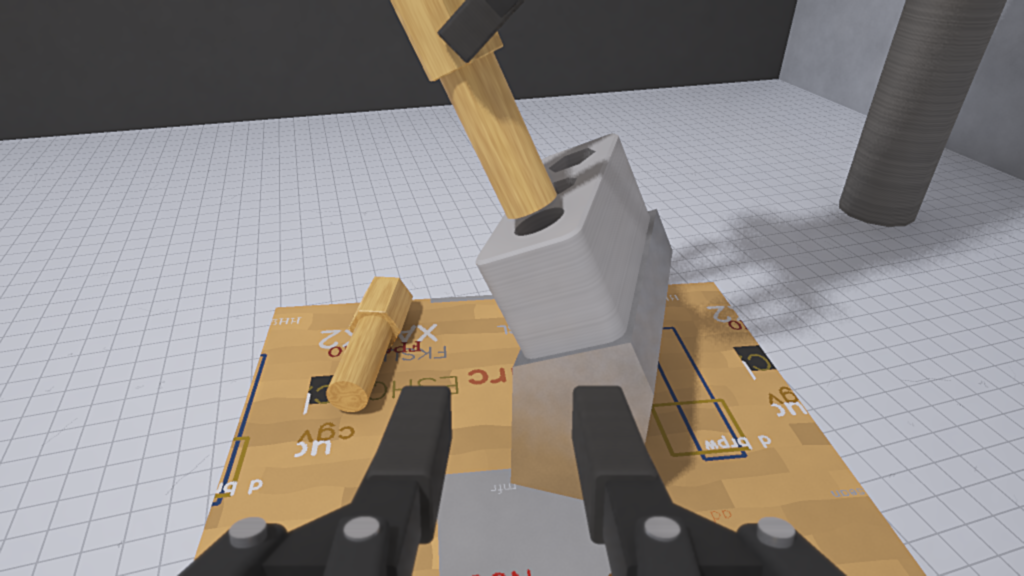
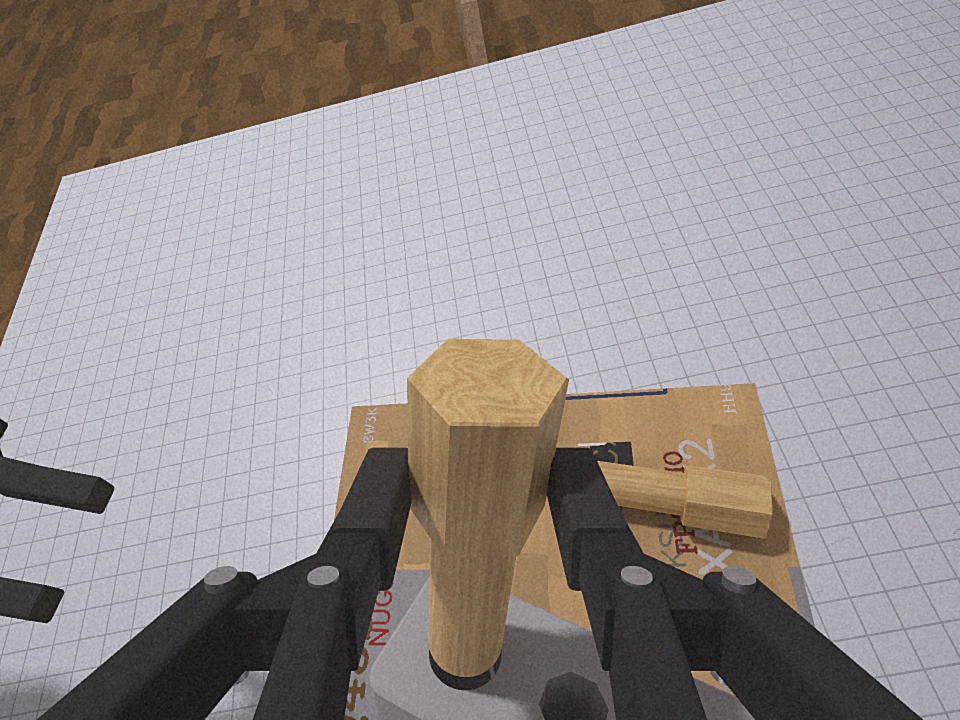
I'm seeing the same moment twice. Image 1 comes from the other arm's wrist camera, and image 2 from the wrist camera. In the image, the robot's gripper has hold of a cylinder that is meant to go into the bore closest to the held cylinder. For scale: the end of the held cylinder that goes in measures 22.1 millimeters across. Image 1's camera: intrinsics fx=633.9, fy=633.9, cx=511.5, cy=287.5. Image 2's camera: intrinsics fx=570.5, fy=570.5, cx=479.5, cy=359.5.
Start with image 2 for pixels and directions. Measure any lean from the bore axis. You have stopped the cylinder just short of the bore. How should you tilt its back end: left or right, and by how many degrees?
Left, 3°

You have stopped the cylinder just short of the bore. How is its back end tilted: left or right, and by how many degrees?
Right, 3°
